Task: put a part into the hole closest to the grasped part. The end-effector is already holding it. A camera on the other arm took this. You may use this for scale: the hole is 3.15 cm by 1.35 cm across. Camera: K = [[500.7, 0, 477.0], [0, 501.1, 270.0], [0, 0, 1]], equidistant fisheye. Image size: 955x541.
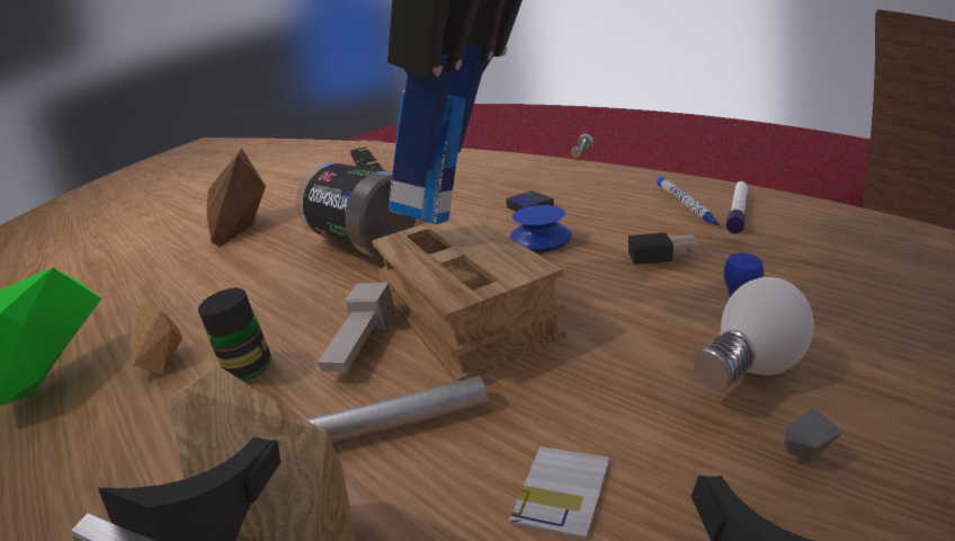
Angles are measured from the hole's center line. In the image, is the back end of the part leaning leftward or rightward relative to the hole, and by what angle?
Rightward, 16.6°
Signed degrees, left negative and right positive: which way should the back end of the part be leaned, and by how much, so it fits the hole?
-16.6°
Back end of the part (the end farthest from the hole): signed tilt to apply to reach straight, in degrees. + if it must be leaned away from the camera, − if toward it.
-4.7°
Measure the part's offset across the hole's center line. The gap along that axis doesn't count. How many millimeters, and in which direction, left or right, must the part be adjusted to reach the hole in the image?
3 mm, right
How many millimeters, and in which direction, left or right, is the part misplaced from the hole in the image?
3 mm, left
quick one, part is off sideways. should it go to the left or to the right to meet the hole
to the right
